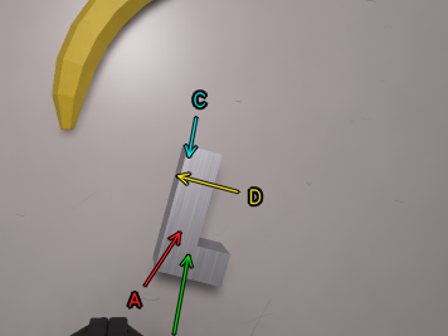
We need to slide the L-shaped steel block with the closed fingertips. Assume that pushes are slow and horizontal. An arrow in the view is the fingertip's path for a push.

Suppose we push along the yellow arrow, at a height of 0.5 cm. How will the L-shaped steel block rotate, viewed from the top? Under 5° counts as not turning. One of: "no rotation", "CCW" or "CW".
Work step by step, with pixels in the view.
The push goes from [237, 191] to [178, 176].
In the view, it goes mostly left.
The center of mass is at [189, 220].
The push's line passes above the center of mass.
Pushing left, above the center of mass, turns it counterclockwise.
Answer: CCW
